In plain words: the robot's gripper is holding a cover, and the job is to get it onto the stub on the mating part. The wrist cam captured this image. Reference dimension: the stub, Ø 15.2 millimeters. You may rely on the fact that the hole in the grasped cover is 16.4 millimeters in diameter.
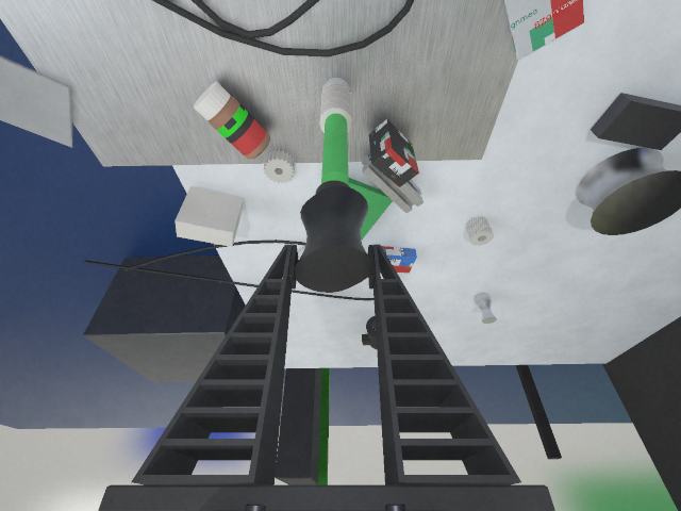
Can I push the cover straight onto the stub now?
Yes. It's lined up and straight, so guide it straight on.
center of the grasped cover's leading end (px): (334, 195)
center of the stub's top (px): (335, 182)
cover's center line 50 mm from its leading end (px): (332, 270)
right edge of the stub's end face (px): (348, 183)
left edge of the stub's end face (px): (321, 182)
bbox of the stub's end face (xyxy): [321, 171, 348, 193]
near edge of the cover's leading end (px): (334, 180)
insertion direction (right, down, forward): [0.00, -0.78, 0.63]
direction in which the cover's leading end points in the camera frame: [0.00, -0.78, 0.63]
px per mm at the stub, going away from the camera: 1.4
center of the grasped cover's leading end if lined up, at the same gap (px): (334, 195)
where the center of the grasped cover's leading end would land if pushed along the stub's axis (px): (334, 183)
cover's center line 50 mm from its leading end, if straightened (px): (333, 270)
